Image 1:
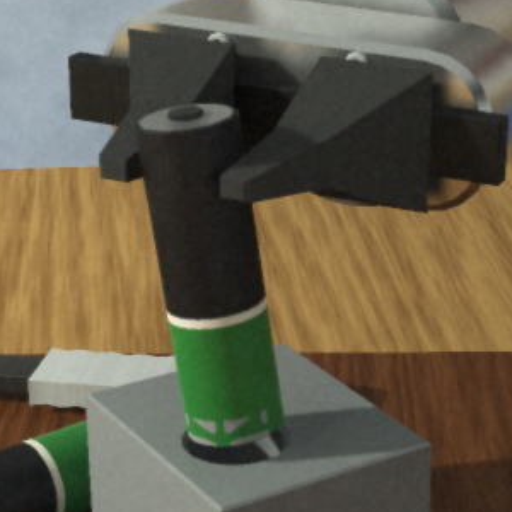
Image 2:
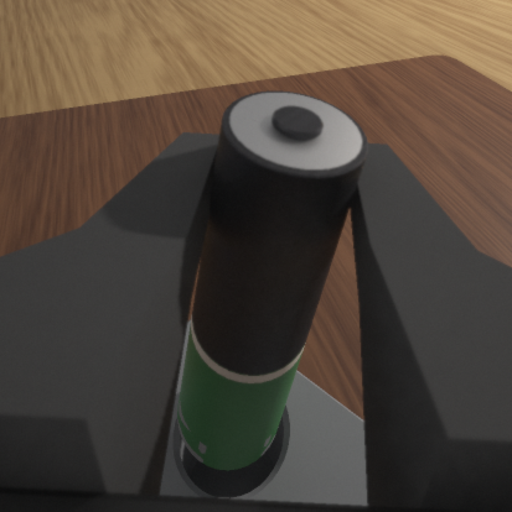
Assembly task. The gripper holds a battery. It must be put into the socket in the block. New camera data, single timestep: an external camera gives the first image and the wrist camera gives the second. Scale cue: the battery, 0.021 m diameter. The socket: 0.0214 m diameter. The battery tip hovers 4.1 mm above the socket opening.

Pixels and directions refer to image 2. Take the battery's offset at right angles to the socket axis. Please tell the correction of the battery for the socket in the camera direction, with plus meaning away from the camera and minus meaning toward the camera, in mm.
-1.7 mm

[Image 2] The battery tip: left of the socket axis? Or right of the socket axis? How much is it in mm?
0.6 mm left

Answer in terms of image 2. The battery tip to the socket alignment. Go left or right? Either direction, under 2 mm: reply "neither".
neither

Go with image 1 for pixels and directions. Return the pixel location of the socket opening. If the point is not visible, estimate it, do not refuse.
(236,438)

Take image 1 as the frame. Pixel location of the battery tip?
(236,425)

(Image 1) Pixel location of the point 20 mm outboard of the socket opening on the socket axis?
(235,356)

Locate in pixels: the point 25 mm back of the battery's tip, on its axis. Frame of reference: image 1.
(219,320)

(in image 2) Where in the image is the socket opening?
(232,428)

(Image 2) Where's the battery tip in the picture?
(229,408)

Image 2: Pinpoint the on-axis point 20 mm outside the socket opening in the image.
(232,369)

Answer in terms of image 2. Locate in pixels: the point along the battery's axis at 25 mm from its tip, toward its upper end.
(248,330)

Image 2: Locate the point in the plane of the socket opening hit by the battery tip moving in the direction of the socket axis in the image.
(229,419)

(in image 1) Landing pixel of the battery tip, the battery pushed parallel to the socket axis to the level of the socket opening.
(236,442)

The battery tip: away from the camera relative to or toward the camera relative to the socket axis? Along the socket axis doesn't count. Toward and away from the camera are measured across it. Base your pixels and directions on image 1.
toward

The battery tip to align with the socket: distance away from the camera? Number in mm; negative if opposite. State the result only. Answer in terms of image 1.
1.8
